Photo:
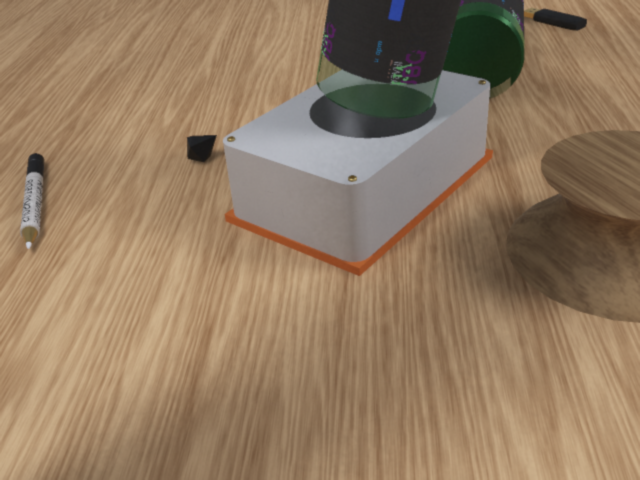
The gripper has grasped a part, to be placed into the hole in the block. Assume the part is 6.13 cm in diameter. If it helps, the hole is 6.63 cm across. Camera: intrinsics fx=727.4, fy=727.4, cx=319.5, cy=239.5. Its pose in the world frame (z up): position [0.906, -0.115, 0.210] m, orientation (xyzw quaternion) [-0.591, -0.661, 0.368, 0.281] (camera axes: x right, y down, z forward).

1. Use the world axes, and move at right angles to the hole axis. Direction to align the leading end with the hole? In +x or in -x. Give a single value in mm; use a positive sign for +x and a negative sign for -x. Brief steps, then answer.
Move right ≈ -1.2 mm, along [-0.10, 1.00, 0.00]
Move away from the camera ≈ 0.4 mm, along [-1.00, -0.10, 0.00]
x: -1.2 × -0.1 + 0.4 × -1.0 = -0.3 mm
So: -0.3
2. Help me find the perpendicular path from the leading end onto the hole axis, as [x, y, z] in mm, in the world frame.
[-0.2, -1.2, 0.0]
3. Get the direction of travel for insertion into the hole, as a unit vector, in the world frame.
[0.00, 0.00, -1.00]
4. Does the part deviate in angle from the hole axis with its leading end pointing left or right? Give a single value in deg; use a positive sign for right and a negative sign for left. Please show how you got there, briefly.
Leading end at (374, 91)
30 mm back along its center line: (386, 35)
If it were straight, that would be at (372, 34)
The difference has a component of 13.4 px right
At about 2.05 px/mm, that's 13.4 / 2.05 = 6.5 mm
Its top leans asin(6.5 / 30) = 13° that way, so its leading end points left
So: -13
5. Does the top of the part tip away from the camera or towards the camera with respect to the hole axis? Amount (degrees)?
Towards, 1°
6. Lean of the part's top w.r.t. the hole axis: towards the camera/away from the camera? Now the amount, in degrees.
Towards, 1°
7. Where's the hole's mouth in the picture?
(372, 109)
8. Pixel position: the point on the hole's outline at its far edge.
(371, 83)
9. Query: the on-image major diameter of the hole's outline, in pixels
127 px
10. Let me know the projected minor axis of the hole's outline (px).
54 px
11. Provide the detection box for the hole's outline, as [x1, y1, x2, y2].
[309, 83, 435, 138]
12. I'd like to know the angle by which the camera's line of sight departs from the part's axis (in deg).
66°
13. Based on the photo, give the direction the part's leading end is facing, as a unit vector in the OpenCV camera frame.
[-0.15, 0.79, 0.59]
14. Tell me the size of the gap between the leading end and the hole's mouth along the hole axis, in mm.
9.8 mm
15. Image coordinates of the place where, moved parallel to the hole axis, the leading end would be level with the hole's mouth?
(374, 109)
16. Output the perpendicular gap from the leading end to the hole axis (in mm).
1.2 mm
